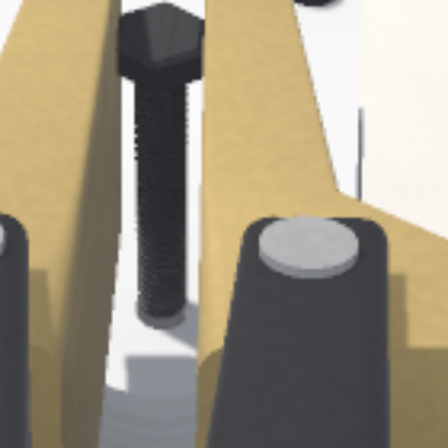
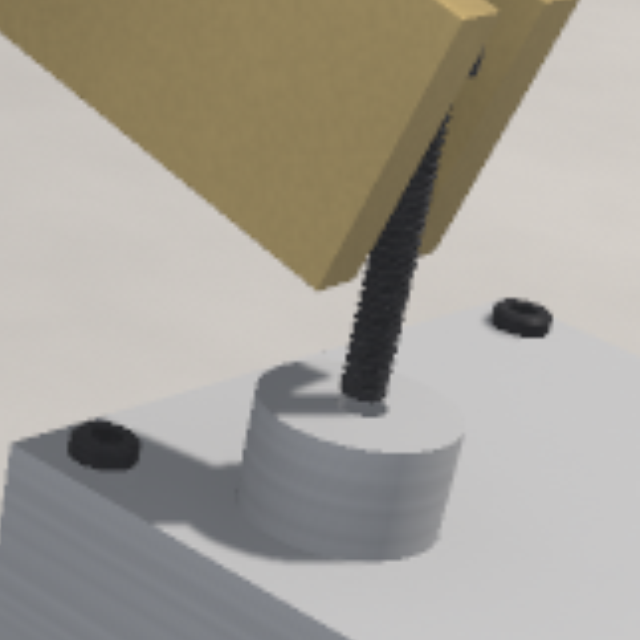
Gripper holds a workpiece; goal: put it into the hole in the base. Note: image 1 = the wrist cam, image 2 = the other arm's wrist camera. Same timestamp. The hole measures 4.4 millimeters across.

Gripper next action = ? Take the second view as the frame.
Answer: It's lined up and straight, so slide it straight in.
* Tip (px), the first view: (162, 300)
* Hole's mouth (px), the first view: (162, 307)
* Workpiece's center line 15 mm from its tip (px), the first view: (161, 172)
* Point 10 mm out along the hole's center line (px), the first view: (162, 224)
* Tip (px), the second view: (362, 392)
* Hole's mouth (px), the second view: (360, 405)
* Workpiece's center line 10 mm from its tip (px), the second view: (388, 275)
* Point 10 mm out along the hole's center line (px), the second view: (387, 287)
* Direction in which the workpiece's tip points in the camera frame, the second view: [-0.15, 0.83, 0.53]
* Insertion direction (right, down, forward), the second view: [-0.15, 0.83, 0.53]
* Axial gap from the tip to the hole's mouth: 1 mm
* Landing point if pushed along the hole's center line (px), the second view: (359, 404)
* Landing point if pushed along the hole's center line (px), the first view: (162, 308)
